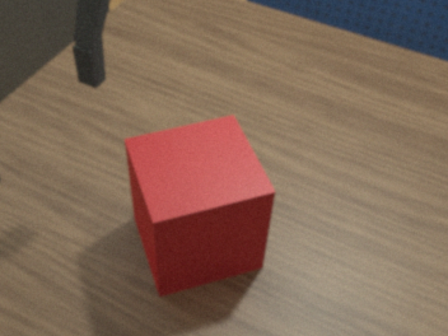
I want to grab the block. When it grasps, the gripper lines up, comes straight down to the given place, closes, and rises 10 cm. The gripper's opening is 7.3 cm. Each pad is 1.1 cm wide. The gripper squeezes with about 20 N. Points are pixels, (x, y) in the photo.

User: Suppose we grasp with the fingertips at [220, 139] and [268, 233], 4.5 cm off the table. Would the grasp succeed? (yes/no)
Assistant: yes
